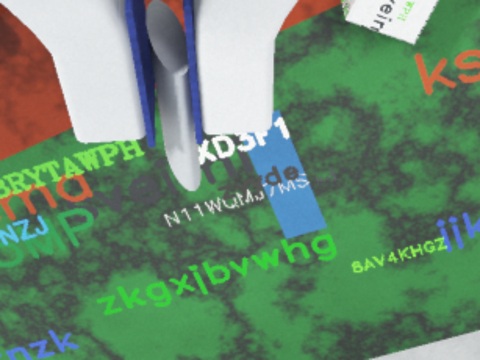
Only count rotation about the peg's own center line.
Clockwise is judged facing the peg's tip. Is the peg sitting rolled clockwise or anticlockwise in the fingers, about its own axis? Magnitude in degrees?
Clockwise, 15°
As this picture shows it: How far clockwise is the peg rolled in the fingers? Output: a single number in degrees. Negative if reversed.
-15
